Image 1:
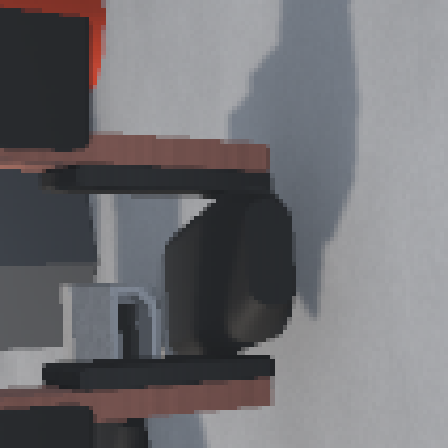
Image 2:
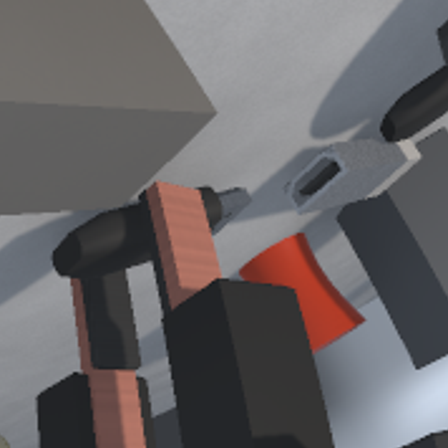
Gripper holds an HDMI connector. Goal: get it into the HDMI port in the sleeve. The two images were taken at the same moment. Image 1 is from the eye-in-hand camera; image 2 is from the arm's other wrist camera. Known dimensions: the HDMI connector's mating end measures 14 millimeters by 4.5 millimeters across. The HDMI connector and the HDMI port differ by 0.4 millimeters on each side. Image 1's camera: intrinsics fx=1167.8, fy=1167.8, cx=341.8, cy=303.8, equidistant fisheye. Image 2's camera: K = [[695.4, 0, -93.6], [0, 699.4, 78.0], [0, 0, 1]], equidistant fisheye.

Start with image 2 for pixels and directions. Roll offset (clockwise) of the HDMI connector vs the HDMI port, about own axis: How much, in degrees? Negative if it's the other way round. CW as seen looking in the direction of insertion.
2
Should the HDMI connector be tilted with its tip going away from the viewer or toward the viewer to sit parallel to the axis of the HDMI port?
away
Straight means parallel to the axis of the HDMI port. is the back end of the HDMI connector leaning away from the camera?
yes
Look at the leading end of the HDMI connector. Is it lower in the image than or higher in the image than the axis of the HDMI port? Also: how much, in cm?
0.28 cm lower
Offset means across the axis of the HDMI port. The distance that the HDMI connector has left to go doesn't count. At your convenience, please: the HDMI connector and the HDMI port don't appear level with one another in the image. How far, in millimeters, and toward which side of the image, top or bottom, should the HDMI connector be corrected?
Toward the top, 2.8 mm
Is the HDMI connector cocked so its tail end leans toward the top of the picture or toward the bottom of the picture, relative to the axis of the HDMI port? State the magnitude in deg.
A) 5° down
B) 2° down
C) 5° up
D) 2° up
A
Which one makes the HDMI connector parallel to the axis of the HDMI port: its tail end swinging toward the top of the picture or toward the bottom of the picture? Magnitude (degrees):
5° up
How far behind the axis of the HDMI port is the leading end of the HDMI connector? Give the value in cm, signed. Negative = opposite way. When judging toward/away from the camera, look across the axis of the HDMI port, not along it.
0.53
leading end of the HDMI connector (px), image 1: (178, 306)
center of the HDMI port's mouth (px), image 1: (135, 341)
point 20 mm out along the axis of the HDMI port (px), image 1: (167, 348)
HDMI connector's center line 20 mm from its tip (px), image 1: (217, 283)
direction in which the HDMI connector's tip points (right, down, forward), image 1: [-0.37, 0.14, 0.92]
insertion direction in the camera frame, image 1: [-0.39, -0.02, 0.92]
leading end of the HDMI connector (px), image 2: (229, 208)
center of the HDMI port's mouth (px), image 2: (314, 180)
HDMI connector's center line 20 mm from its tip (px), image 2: (156, 230)
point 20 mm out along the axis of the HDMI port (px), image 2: (266, 188)
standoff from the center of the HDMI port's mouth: 2.70 cm
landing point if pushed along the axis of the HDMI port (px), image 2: (297, 195)
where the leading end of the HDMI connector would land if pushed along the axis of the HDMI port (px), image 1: (133, 302)
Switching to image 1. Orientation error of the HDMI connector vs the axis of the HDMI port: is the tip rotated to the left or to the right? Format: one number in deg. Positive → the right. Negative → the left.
1
